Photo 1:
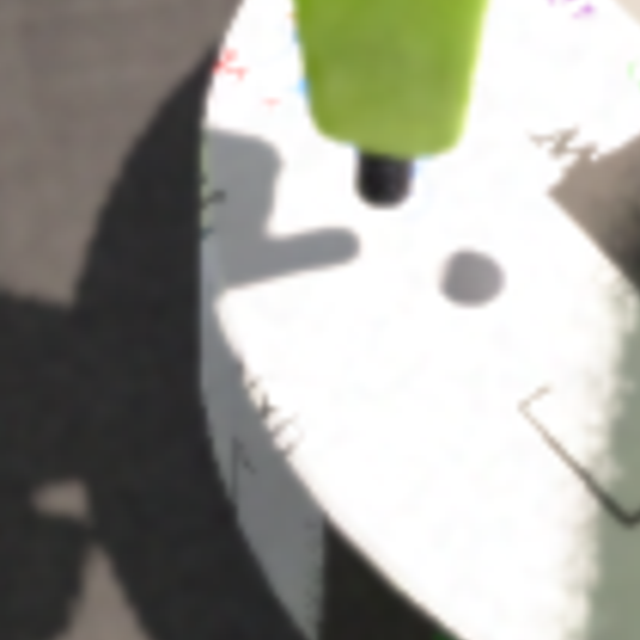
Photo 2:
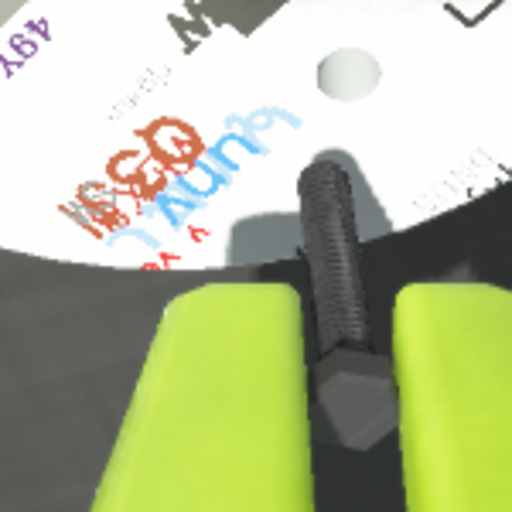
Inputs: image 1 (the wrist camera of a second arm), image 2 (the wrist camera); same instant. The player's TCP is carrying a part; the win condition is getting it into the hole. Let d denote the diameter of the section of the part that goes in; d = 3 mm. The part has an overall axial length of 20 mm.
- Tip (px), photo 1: [382, 188]
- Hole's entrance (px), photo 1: [469, 278]
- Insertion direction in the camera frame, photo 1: [0.06, 0.62, 0.78]
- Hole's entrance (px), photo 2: [348, 74]
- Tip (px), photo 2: [322, 180]
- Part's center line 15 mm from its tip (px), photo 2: [345, 354]
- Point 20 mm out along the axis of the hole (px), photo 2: [375, 303]
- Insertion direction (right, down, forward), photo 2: [-0.02, -0.59, 0.81]
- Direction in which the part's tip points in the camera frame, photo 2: [-0.03, -0.58, 0.82]
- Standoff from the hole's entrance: 4 mm
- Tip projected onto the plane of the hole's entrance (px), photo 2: [318, 140]
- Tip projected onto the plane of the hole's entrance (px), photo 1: [379, 237]

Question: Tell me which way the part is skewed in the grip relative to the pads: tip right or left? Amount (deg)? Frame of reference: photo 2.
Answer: Left, 1.8°

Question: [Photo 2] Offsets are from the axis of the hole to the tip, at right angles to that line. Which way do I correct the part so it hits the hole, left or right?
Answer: right

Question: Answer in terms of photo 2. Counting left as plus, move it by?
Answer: -2 mm

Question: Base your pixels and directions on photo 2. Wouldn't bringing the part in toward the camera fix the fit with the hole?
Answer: Yes

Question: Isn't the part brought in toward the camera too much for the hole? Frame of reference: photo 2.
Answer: No

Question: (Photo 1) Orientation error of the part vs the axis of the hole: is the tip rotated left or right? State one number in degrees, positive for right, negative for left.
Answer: -0.5

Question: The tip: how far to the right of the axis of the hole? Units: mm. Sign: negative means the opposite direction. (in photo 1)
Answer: -4
